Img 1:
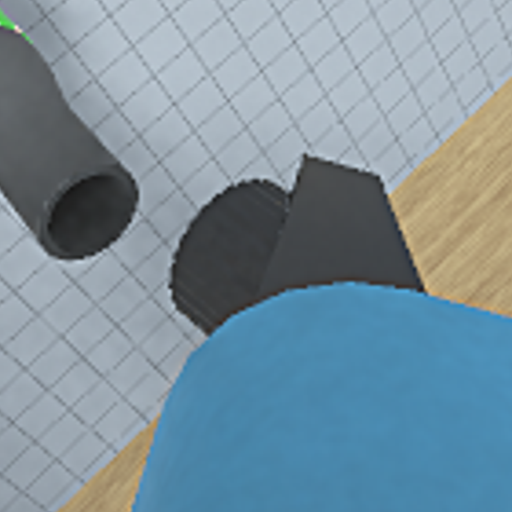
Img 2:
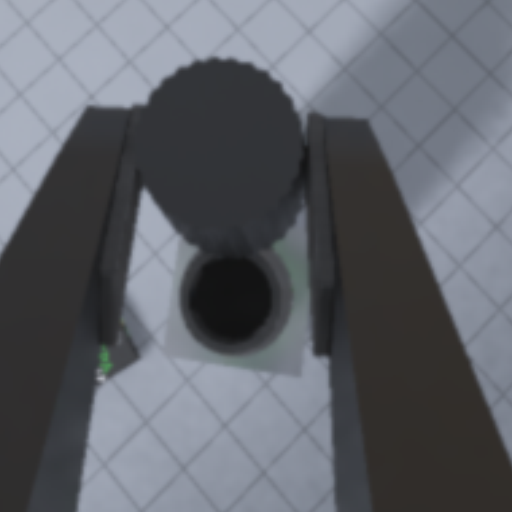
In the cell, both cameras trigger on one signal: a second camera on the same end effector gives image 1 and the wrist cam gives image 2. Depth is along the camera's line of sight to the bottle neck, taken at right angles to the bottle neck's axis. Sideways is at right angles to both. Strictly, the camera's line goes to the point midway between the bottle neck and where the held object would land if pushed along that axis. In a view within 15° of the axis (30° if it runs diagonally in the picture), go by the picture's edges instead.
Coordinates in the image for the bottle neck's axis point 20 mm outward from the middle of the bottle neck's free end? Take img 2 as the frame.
(225,301)
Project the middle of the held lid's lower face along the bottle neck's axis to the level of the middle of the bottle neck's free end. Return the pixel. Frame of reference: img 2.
(234,185)
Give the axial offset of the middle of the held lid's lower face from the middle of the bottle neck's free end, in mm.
11
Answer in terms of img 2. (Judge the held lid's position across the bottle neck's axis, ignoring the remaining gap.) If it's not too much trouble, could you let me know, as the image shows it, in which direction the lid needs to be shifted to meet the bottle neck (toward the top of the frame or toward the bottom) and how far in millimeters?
Toward the bottom of the frame, 14 mm
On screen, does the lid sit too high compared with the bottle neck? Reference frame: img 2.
Yes
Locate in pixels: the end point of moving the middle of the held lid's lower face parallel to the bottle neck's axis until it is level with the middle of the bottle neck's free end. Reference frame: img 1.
(187,203)
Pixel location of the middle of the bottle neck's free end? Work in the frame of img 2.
(230,298)
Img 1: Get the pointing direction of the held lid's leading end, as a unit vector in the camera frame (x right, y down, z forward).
[-0.67, -0.32, 0.67]
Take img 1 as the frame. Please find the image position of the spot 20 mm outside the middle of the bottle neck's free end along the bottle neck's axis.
(172,312)
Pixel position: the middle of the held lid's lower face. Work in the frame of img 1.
(231,249)
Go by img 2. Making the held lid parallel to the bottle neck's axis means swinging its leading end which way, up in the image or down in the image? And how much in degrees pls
6.9° up
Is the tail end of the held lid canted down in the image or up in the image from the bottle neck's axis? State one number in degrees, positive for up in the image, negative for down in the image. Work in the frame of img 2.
6.9
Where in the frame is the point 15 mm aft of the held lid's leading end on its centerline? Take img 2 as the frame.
(223,154)
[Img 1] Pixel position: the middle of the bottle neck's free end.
(90,214)
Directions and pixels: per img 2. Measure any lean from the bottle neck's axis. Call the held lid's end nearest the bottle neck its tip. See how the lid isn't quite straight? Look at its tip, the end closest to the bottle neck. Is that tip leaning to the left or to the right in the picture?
Right
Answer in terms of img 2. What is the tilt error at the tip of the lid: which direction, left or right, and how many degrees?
Right, 2.8°
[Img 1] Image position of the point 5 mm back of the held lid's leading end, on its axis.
(258,269)
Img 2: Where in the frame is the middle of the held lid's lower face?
(232,179)
